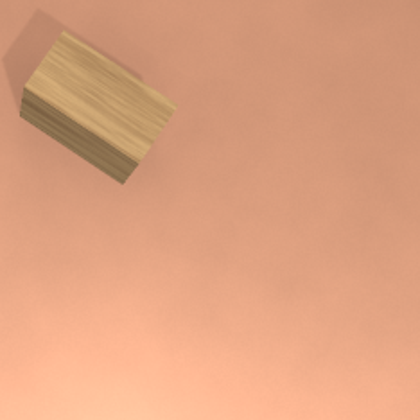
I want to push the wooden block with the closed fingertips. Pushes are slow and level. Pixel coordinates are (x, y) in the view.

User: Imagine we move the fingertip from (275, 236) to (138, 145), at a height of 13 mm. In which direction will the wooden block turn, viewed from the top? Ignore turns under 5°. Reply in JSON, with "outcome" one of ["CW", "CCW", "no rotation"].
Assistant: {"outcome": "no rotation"}
